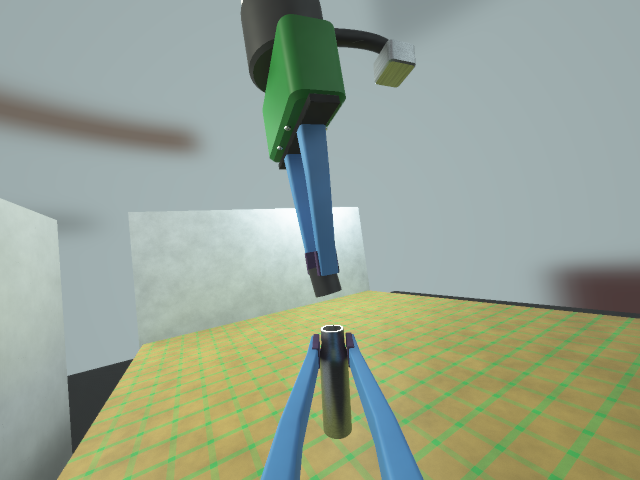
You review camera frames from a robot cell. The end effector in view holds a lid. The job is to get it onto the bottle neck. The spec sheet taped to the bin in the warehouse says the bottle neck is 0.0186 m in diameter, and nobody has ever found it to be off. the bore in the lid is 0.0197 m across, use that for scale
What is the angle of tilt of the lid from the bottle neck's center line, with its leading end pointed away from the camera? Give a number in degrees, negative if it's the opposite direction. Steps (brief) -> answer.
If it were straight, the lid would be seen about 80° from end-on
It's seen about 85° from end-on
Its tail end leans 85 - 80 = 5° farther from the camera, so its leading end points closer to the camera
=> -5
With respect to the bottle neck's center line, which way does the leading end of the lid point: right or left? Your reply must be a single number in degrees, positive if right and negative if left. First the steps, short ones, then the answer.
Leading end at (328, 293)
10 mm back along its center line: (325, 281)
If it were straight, that would be at (328, 281)
The difference has a component of 2.7 px left
At about 1.19 px/mm, that's 2.7 / 1.19 = 2.3 mm
Its tail end leans asin(2.3 / 10) = 13° that way, so its leading end points right
=> +13
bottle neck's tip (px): (332, 328)
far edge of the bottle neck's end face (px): (331, 324)
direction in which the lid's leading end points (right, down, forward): [0.28, 0.95, -0.13]
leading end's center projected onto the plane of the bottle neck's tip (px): (330, 325)
